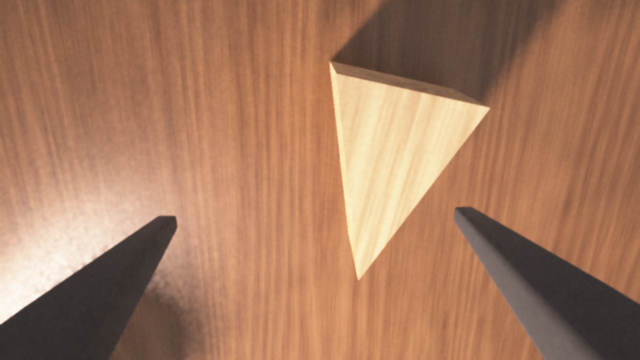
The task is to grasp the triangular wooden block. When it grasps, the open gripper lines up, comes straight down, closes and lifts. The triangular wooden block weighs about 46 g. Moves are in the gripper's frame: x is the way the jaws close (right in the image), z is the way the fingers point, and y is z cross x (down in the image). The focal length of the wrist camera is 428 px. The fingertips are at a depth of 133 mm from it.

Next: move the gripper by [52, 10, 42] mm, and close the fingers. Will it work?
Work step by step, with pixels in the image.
Open fingertips: [335, 192] and [540, 187]
Their height above the table: 18 mm
Way in: clear.
The fingers overlap it by 21 mm from their tips.
Width at the pads: 19 mm
Once gripped, the pads press on it about 20° from head-on.
Weight: about 46 g
Center of mass: [384, 145], 21 mm horizontally from the middle of where it's gripped
The pads can hold that.
Answer: Yes
